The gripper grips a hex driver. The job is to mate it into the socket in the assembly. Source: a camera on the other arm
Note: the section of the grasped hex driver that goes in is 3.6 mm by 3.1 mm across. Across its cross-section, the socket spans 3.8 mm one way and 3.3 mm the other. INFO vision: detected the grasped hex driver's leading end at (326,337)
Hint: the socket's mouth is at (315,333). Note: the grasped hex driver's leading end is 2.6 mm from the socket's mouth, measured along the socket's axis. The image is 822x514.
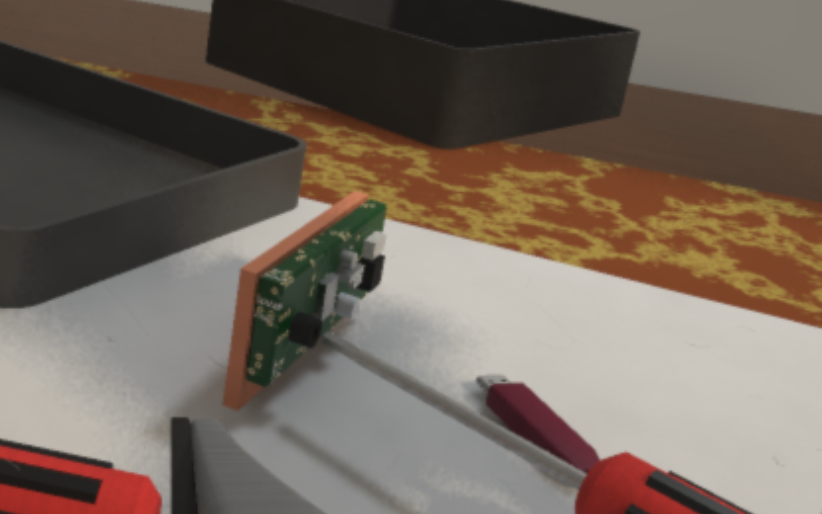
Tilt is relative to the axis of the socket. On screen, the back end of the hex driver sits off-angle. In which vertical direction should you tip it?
Up
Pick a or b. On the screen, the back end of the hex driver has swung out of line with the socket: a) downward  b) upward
a
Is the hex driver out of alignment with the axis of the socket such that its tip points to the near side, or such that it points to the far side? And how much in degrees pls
Far side, 17°
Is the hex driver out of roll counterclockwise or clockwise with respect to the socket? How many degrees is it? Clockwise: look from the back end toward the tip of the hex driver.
Hard to tell from this view: probably between 48° clockwise and 12° counterclockwise. I'd look again from closer, or from another side.
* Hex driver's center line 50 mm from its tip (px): (512,442)
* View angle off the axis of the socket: 73°
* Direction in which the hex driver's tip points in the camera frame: [-0.64, -0.30, 0.71]
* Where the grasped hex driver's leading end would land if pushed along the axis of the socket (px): (315,333)
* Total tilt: 19°
